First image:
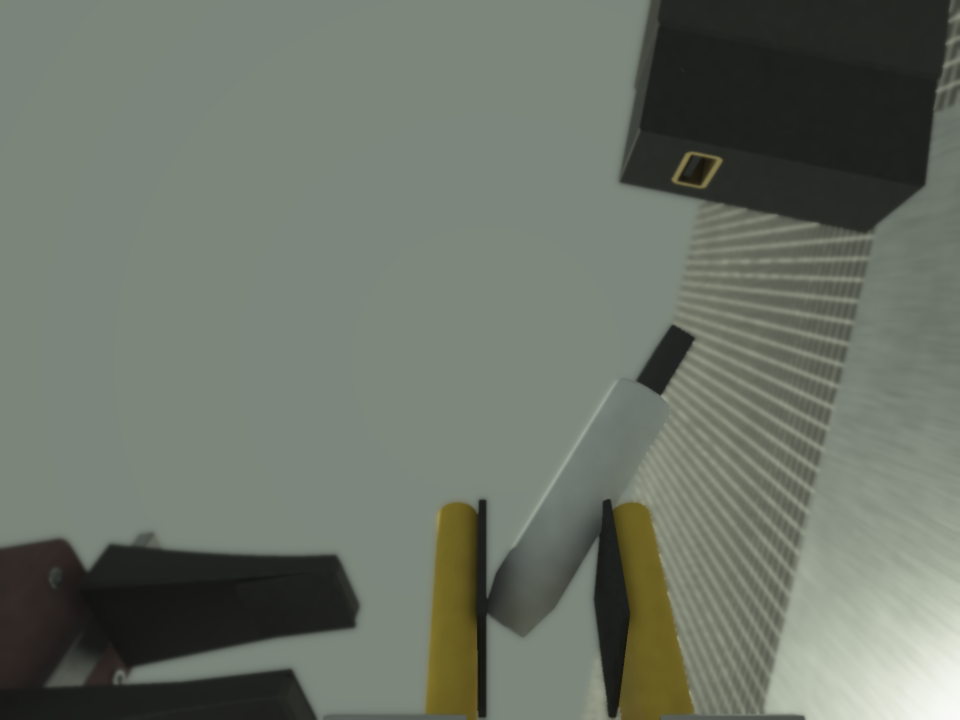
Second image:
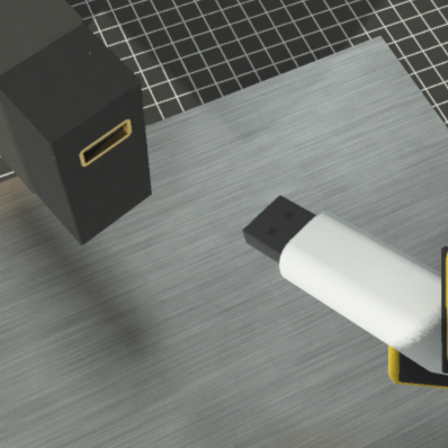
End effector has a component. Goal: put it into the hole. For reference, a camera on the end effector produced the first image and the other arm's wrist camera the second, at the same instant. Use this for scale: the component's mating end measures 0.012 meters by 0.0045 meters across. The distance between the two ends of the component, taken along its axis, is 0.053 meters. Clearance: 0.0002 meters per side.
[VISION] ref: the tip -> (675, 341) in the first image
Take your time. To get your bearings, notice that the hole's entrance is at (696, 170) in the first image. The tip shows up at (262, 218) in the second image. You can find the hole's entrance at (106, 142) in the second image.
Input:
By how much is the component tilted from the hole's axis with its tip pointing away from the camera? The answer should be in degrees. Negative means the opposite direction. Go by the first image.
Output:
8

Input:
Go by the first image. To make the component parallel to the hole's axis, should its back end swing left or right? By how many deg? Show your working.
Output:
Tip at (675, 341)
50 mm back along its center line: (514, 605)
If it were straight, that would be at (622, 651)
The difference has a component of 112.2 px left
At about 6.64 px/mm, that's 112.2 / 6.64 = 16.9 mm
Its back end leans asin(16.9 / 50) = 20° that way, so its tip points right
Answer: 20 deg right

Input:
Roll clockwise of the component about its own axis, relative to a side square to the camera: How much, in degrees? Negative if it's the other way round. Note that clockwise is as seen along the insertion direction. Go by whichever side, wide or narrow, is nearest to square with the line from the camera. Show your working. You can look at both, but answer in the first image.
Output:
Across its tip, its midline runs from (664, 334) to (687, 348)
Square to the camera, that would run from (663, 334) to (687, 348)
So it's rolled about 2° clockwise
Answer: 2

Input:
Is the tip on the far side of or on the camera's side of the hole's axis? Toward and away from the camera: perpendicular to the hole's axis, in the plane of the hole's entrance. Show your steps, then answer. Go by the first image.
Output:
The first image: tip at (675, 341), hole at (696, 170)
The second image: tip at (262, 218), hole at (106, 142)
Let g be the gap along the axis, d the offset away from the first image's camera, and s the offset to the right in the first image
s ≈ 1.5 mm
In the first image it looks 27.6 mm out along the axis: 0.9 g + 0.43 d = 27.6
In the second image it looks 13.1 mm across the axis (right is positive): -0.99 d - 0.13 s = 13.1
Solving: g = 37.1 mm, d = -13.4 mm
Answer: camera's side

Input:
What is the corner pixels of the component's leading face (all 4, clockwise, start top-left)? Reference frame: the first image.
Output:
(672, 322), (697, 337), (679, 358), (656, 345)

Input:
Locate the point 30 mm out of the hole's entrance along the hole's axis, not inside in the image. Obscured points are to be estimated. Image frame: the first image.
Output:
(670, 322)

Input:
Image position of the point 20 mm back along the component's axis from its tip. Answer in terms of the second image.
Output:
(335, 261)

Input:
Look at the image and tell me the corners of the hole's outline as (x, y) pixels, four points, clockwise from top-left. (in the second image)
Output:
(82, 152), (126, 121), (128, 133), (85, 164)

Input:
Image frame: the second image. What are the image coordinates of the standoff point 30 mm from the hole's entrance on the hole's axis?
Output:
(193, 234)

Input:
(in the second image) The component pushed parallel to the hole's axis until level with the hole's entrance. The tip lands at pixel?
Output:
(152, 108)

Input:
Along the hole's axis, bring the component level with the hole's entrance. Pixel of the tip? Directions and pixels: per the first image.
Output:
(710, 137)

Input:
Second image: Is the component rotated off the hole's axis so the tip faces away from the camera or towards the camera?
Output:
away

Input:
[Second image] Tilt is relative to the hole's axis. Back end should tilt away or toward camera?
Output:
away

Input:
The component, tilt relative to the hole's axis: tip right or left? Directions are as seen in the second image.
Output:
left

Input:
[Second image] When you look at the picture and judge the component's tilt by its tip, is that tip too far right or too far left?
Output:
The tip is too far left.
